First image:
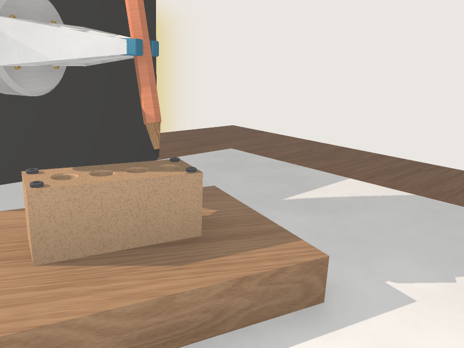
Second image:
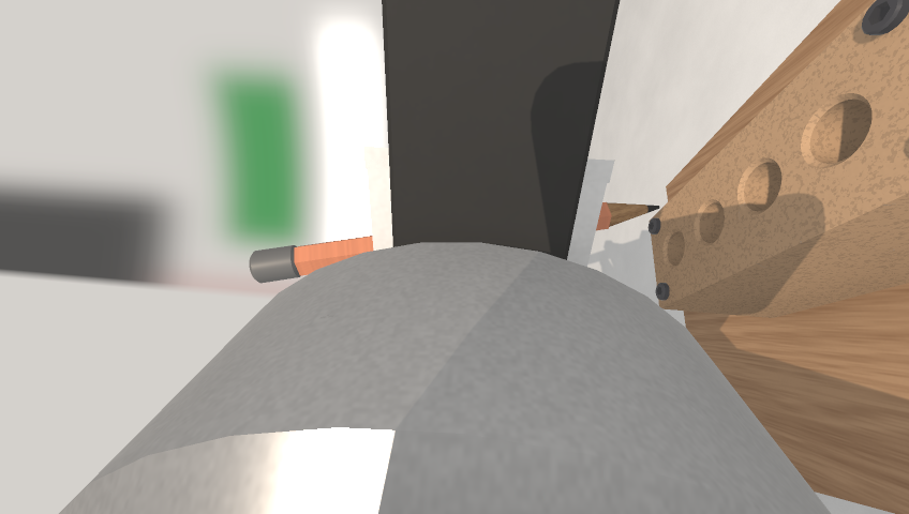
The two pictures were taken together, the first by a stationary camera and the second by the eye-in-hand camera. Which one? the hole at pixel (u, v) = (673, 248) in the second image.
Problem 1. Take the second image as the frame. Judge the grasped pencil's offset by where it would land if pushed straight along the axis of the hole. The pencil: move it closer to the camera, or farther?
Farther
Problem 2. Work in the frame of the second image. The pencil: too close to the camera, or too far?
Too close
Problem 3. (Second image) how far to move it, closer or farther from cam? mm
farther, 4.7 mm
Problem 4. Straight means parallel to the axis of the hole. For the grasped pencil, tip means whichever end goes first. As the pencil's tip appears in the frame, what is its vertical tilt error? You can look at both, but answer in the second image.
Tip tilted up
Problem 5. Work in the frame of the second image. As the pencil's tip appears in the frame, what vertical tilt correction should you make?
Tip tilted down
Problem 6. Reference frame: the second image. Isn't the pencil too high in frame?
Yes
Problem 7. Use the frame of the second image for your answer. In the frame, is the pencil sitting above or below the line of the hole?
Above
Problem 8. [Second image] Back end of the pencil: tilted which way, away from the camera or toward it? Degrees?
Toward the camera, 10°
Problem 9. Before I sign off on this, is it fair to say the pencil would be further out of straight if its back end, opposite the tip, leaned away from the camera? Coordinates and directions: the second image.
No
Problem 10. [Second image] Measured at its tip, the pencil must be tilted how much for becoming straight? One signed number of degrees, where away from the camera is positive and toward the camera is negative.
-10°
